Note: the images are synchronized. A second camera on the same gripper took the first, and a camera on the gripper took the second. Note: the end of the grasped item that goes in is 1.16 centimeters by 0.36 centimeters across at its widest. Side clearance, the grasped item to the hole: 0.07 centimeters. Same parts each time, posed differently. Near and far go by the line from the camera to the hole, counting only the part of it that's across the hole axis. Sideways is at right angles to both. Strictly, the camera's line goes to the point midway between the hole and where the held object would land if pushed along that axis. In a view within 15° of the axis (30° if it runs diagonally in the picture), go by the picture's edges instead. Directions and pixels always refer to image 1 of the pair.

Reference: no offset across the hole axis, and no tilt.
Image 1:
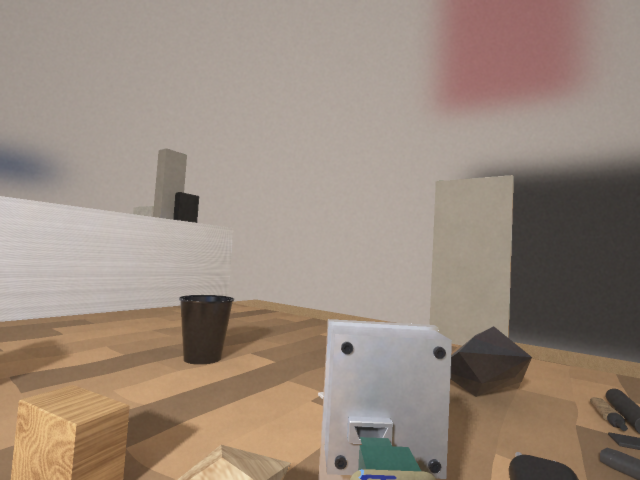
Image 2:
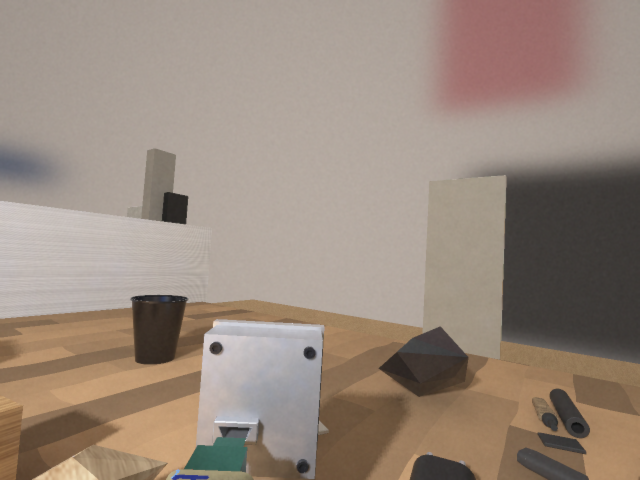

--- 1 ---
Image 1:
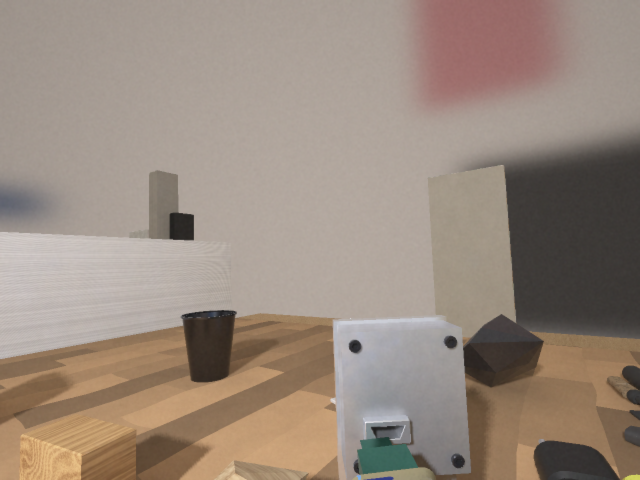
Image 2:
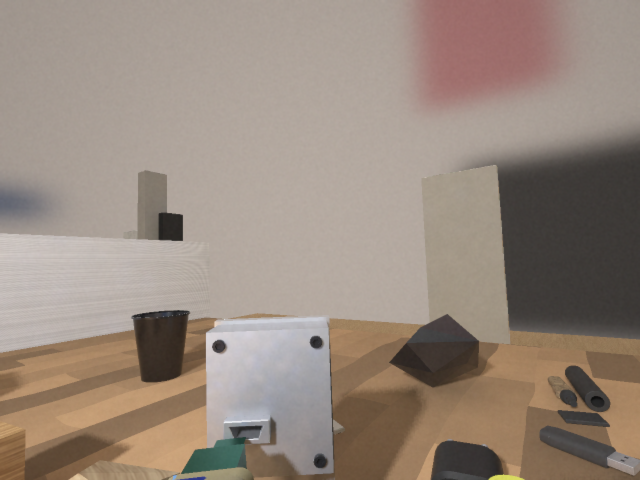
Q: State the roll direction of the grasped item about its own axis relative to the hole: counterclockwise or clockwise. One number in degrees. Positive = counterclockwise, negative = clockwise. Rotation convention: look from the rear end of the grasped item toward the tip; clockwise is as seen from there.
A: 3
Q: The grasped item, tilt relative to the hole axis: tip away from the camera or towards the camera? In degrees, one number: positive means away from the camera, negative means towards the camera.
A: -1
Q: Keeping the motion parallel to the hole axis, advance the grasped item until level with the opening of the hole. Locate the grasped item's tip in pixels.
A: (374, 442)
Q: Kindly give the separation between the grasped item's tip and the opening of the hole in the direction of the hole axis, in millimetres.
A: 0.2
